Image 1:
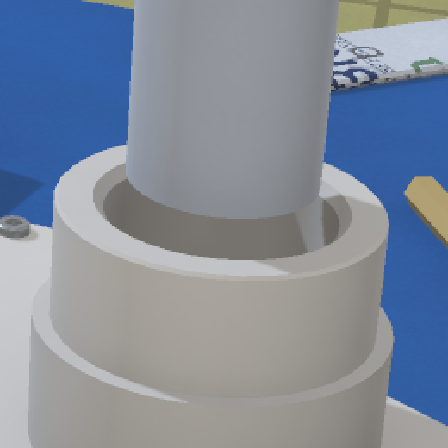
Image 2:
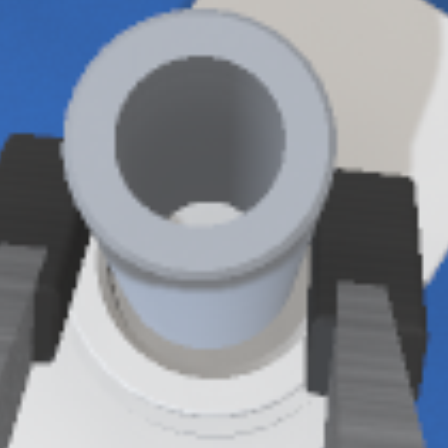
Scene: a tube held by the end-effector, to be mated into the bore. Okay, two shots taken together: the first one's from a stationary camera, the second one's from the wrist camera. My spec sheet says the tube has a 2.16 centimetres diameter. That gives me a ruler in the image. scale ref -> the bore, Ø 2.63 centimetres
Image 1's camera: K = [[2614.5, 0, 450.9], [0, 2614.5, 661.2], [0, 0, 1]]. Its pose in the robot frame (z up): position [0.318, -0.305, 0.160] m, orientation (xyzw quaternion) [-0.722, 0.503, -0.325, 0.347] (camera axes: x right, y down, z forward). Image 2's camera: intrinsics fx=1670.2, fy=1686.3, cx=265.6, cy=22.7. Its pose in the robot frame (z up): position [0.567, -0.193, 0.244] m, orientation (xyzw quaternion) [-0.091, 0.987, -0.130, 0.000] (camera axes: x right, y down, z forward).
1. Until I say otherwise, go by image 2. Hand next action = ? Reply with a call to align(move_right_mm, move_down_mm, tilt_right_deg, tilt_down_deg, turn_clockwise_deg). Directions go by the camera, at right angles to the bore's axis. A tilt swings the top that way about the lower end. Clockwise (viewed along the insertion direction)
align(0.7, -0.3, 0, 0, 0)
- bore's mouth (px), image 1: (223, 203)
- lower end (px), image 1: (223, 177)
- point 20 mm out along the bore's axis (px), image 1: (236, 30)
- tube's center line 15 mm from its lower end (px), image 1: (233, 47)
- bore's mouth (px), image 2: (214, 257)
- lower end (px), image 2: (208, 257)
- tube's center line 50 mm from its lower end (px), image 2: (203, 188)
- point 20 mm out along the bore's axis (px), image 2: (213, 235)
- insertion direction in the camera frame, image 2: [-0.02, 0.26, 0.97]
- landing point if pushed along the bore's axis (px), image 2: (208, 260)
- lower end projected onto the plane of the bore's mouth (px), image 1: (221, 200)

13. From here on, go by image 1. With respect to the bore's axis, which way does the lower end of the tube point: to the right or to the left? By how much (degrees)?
0°
